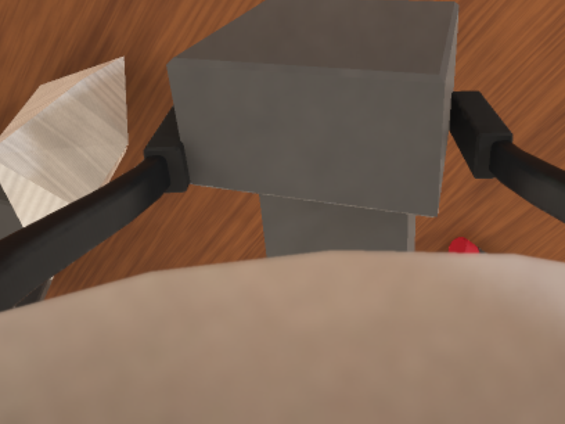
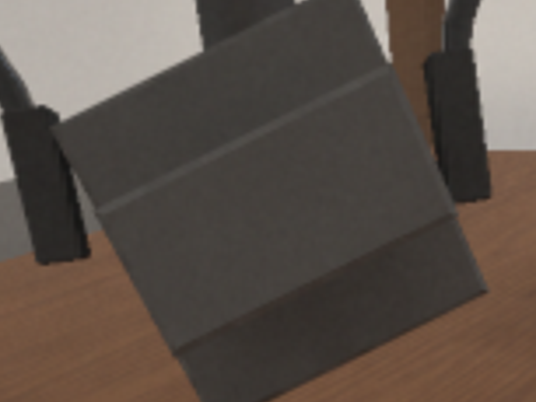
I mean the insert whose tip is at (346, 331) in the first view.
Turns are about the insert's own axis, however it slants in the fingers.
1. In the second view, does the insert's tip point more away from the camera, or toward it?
toward
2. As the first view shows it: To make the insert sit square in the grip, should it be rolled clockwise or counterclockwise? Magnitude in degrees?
counterclockwise, 17°
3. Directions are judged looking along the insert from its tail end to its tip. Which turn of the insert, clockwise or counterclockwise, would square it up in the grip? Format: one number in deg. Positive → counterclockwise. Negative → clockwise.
17
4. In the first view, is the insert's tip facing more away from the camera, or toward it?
away
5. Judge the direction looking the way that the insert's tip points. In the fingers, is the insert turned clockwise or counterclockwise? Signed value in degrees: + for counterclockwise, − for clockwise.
-17
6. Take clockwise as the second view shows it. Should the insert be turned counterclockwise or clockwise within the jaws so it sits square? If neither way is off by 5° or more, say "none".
clockwise
